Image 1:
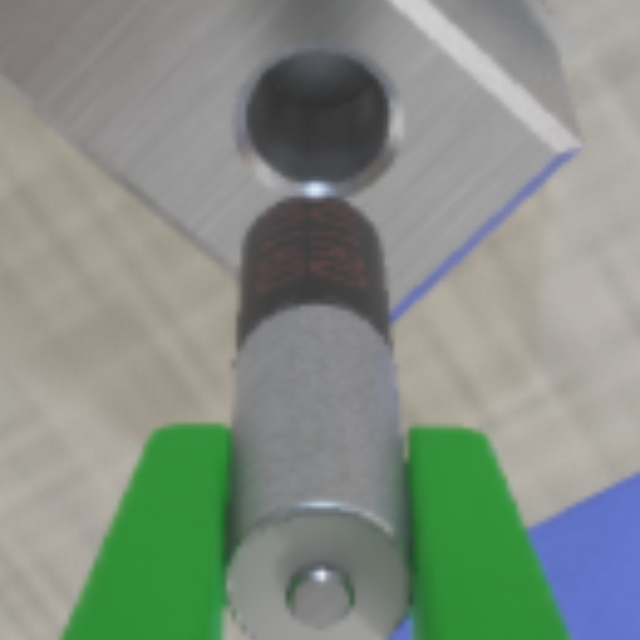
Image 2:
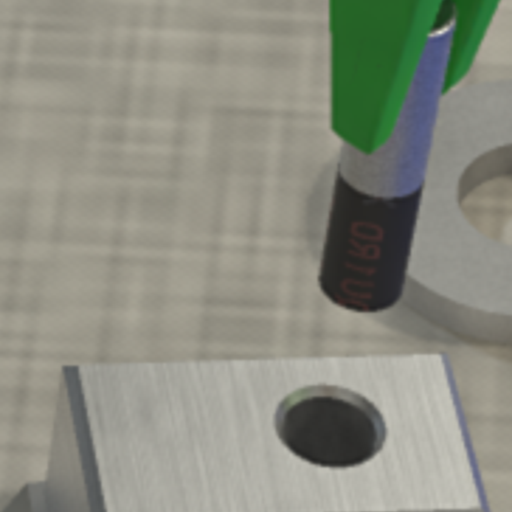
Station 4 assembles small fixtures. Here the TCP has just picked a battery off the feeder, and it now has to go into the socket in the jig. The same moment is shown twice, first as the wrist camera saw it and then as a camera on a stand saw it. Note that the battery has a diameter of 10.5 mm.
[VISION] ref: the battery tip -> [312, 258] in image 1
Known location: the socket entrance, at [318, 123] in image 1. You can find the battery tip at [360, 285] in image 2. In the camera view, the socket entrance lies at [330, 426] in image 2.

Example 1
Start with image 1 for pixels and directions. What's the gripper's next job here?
Tilt the battery's back end 2° farther from the camera, pivoting on its tip. Then slide it straight in.
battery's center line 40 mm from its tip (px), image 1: [319, 549]
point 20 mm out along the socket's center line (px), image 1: [316, 224]
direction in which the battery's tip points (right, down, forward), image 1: [0.00, -0.48, 0.88]
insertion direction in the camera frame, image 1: [0.01, -0.51, 0.86]
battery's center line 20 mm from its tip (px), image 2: [383, 162]
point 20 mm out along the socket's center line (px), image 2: [354, 316]
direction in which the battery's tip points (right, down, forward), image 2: [-0.11, 0.67, 0.73]
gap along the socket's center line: 2.57 cm
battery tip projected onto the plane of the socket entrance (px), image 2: [329, 427]
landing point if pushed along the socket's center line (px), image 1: [314, 124]
